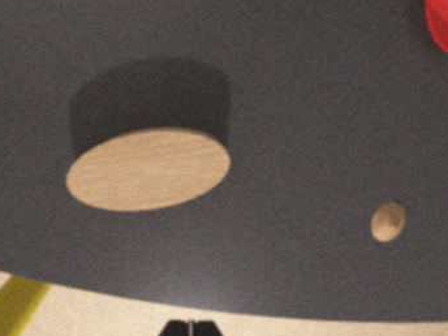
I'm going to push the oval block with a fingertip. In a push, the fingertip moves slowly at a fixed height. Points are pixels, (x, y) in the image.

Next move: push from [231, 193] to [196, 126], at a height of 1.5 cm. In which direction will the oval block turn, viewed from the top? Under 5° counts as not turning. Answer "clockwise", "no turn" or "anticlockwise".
anticlockwise
